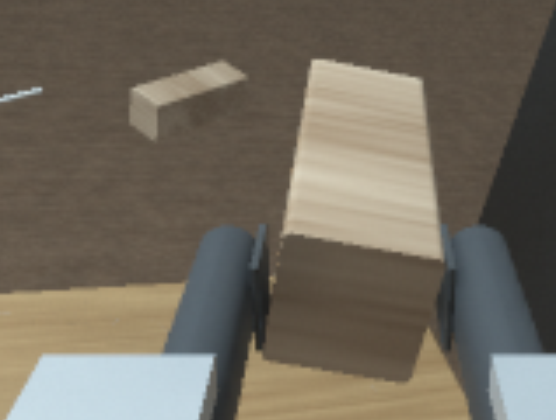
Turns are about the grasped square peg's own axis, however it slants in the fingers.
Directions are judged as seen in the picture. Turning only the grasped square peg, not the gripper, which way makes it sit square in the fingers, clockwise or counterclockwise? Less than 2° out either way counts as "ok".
Counterclockwise
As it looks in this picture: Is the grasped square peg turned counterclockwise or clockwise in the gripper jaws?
Clockwise
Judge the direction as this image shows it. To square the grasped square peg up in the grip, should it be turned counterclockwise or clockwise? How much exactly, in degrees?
11° counterclockwise
